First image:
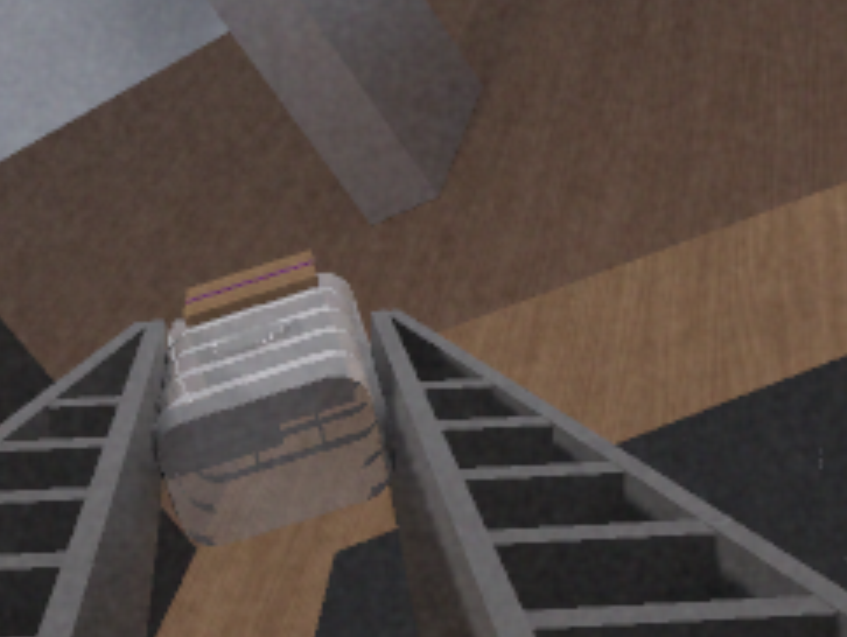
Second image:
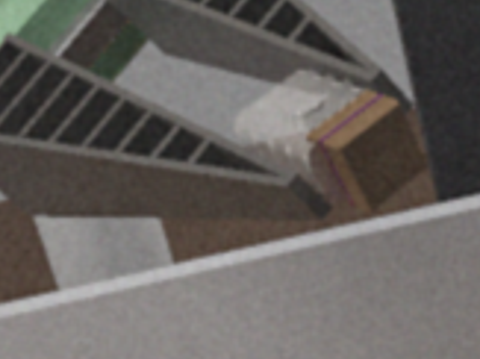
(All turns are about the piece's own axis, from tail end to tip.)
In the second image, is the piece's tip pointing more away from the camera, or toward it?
Toward
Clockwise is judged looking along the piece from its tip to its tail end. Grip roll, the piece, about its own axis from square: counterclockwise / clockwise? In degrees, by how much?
Clockwise, 16°
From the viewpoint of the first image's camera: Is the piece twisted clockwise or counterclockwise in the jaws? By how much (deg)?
Counterclockwise, 16°
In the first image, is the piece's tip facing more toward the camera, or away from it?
Away
